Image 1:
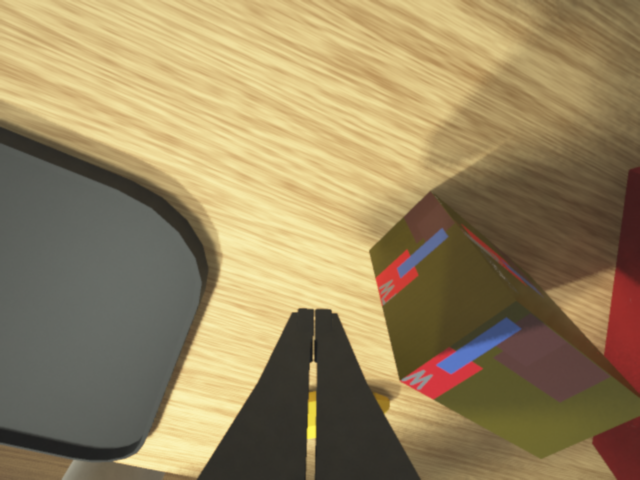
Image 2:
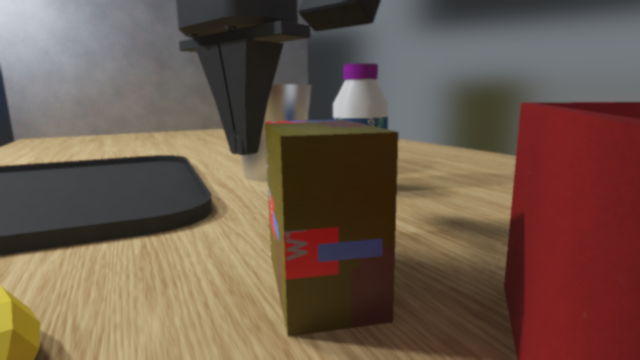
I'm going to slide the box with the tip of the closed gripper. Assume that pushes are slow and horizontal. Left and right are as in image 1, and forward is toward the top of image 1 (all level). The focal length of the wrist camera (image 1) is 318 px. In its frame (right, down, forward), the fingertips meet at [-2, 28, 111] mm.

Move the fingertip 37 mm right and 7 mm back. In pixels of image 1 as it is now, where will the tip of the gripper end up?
[417, 333]

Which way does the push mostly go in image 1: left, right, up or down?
right

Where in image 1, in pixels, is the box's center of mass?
[481, 313]

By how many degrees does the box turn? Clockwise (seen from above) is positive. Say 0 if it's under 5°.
0
